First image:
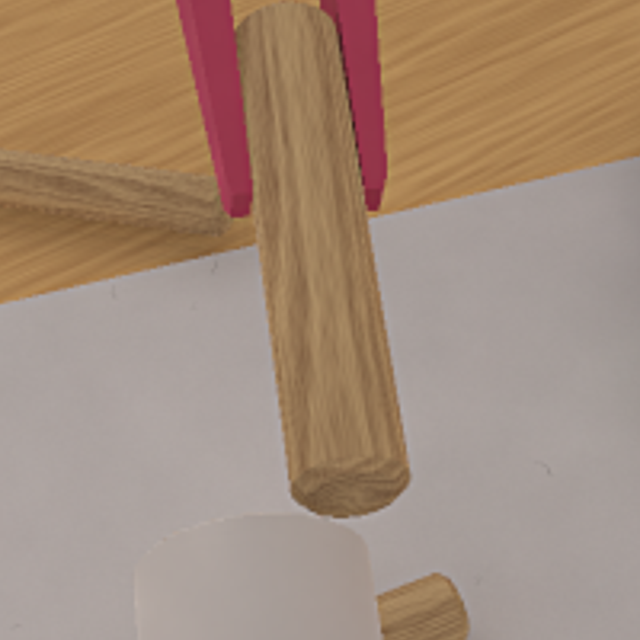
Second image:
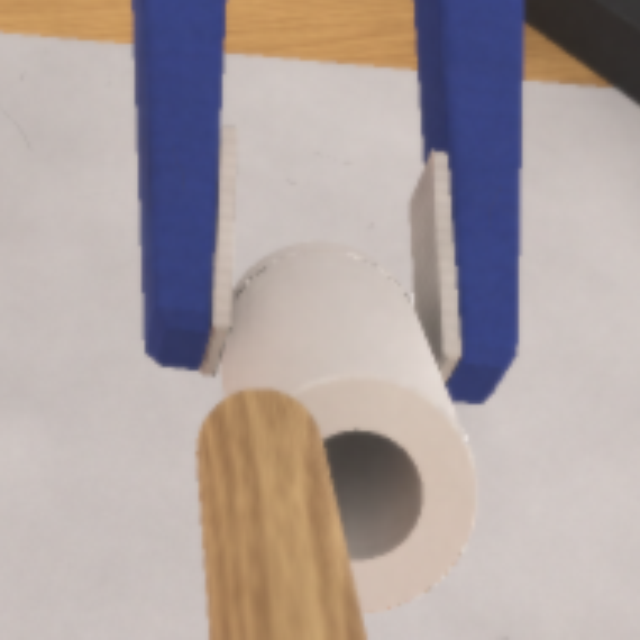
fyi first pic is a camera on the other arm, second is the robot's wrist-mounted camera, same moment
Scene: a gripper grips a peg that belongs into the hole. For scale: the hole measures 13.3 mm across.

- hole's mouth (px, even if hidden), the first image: [251, 565]
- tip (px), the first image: [352, 495]
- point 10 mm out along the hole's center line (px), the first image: [241, 481]
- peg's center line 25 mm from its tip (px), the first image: [322, 293]
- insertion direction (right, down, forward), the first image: [0.11, 0.87, -0.48]
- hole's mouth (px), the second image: [357, 495]
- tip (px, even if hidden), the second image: [258, 444]
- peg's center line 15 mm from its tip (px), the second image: [271, 533]
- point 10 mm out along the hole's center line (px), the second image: [372, 554]
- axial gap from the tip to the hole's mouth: 3.8 mm
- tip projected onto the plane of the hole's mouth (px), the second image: [255, 425]
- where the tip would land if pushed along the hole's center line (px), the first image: [357, 528]
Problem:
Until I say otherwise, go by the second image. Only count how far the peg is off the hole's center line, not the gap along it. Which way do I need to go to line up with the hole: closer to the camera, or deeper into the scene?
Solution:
Deeper into the scene.
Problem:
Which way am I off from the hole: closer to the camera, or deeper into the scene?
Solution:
Closer to the camera.
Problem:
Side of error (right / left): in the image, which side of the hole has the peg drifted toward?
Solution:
Left
